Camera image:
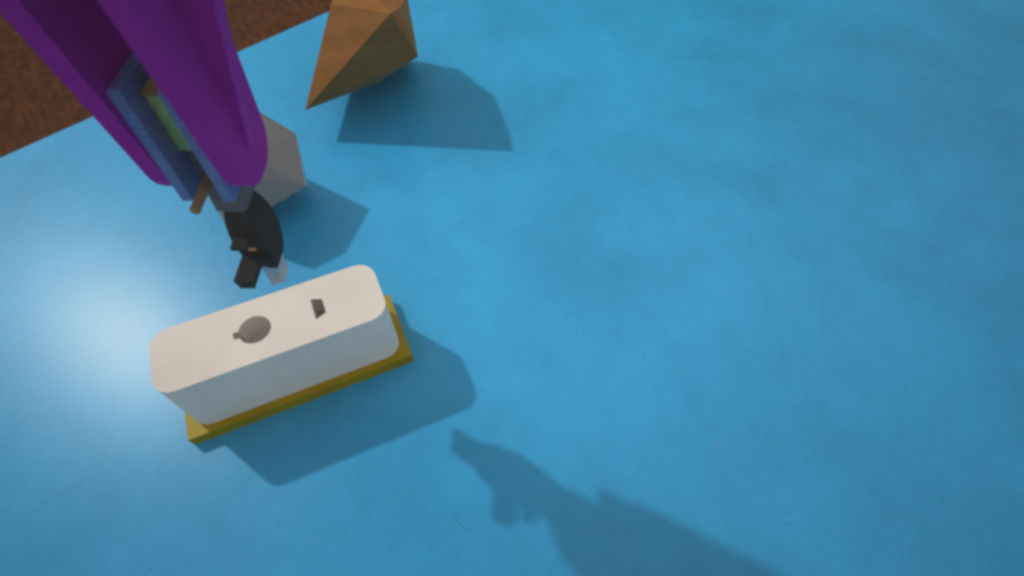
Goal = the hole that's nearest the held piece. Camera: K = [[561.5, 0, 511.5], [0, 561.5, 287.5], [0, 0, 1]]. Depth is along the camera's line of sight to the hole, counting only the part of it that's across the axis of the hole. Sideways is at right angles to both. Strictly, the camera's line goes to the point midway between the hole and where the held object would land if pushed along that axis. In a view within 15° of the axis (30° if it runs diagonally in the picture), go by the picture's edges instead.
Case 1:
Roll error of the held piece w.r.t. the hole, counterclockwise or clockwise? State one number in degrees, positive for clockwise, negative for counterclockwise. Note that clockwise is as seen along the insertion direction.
25
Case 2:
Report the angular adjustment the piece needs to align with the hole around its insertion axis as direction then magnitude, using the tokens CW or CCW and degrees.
CCW 25
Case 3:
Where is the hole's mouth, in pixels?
(318, 307)
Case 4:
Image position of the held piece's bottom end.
(281, 274)
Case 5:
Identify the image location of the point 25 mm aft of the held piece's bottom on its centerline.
(245, 212)
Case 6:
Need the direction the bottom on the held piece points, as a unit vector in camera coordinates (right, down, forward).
[0.00, 0.56, 0.83]
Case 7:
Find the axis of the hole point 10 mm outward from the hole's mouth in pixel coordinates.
(308, 288)
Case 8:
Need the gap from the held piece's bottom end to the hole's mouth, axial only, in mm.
19.8 mm
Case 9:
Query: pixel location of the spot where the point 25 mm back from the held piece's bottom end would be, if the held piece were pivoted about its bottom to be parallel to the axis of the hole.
(244, 211)
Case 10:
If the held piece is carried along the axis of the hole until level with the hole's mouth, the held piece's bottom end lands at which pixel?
(304, 312)
